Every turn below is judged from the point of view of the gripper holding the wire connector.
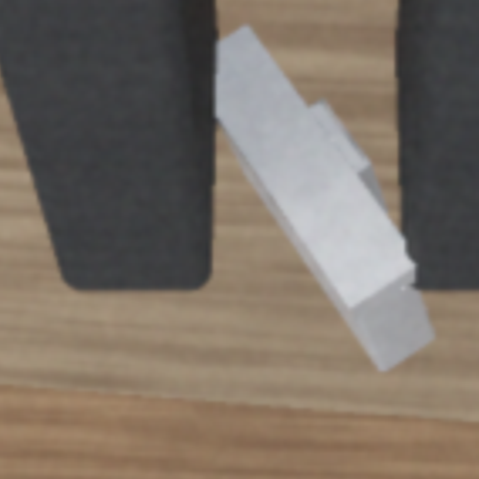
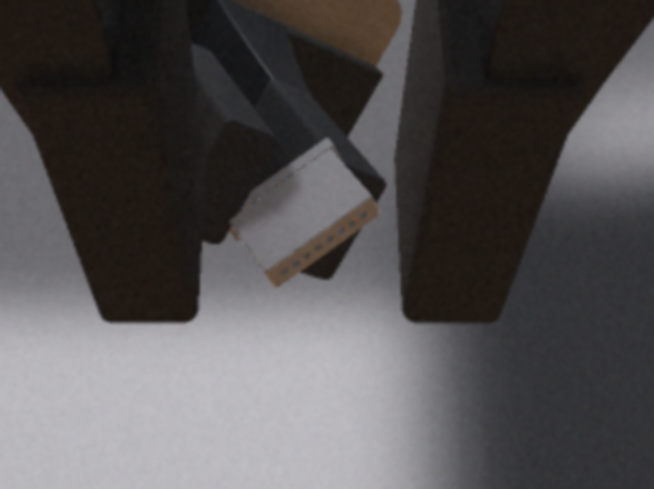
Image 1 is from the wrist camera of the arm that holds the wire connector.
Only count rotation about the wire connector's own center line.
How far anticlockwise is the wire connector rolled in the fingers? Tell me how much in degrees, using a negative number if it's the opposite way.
32
